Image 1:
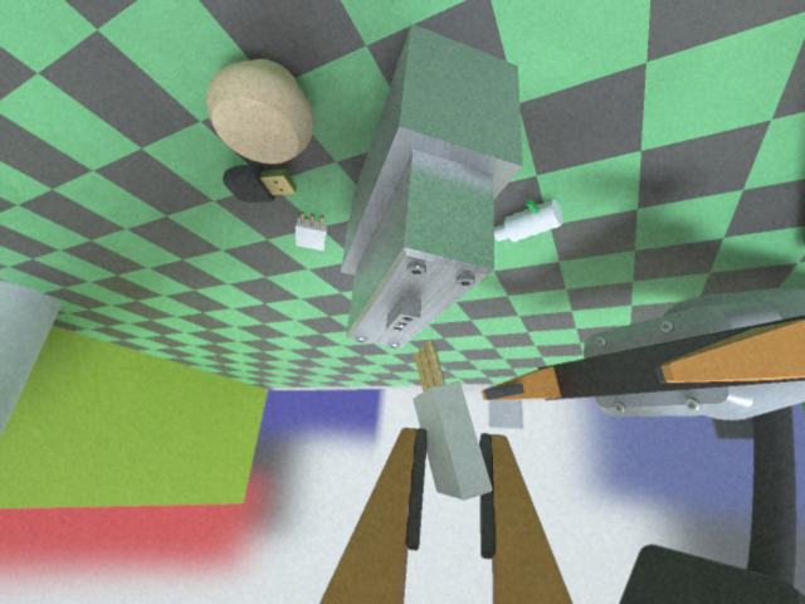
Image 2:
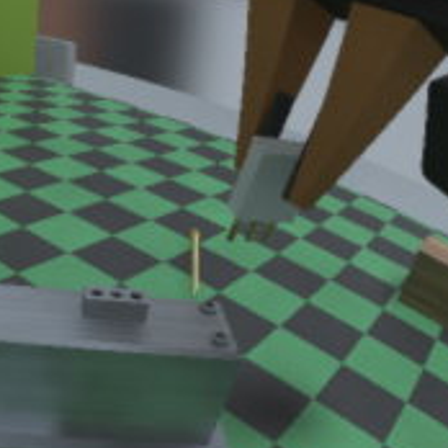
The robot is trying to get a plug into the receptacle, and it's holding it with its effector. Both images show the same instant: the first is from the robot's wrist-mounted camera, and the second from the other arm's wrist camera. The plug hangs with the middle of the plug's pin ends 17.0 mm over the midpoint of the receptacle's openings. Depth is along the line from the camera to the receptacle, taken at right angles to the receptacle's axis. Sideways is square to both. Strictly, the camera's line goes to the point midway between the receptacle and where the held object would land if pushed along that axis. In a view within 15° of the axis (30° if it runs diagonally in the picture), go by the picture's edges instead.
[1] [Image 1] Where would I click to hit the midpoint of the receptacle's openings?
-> (402, 324)

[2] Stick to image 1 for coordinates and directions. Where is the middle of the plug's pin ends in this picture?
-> (422, 347)

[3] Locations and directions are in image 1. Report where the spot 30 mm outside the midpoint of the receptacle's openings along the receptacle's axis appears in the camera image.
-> (393, 422)

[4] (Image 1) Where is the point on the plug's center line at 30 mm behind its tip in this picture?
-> (461, 489)

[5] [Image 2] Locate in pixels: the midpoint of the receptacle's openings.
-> (116, 294)

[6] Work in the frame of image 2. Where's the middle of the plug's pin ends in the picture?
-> (247, 239)

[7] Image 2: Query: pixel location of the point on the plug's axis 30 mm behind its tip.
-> (289, 149)

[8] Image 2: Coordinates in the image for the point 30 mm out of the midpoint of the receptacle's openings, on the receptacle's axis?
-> (135, 184)

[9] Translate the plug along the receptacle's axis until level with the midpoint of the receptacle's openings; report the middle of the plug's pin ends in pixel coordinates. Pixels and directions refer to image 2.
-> (231, 295)

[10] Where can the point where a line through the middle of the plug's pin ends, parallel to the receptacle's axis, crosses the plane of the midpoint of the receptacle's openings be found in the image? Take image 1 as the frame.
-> (427, 280)

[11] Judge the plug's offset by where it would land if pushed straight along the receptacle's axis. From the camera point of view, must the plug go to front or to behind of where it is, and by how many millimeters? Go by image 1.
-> To behind, 32 mm

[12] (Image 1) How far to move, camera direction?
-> 32 mm away from the camera.

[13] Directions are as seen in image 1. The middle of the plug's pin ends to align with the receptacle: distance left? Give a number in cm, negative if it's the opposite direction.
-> 0.6

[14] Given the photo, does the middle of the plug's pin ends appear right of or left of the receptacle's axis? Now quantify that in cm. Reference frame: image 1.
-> Right, 0.6 cm

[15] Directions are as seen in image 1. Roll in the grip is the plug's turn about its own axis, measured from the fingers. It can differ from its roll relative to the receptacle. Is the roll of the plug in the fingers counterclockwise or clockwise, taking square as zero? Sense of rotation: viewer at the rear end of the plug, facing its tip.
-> Clockwise

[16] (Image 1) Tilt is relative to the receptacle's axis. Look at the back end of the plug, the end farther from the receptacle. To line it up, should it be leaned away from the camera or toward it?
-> Toward it

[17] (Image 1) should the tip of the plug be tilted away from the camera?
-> yes

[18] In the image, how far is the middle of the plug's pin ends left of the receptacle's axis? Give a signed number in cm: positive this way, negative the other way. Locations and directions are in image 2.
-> -3.0

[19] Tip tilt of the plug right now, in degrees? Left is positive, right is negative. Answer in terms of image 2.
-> +6.5°
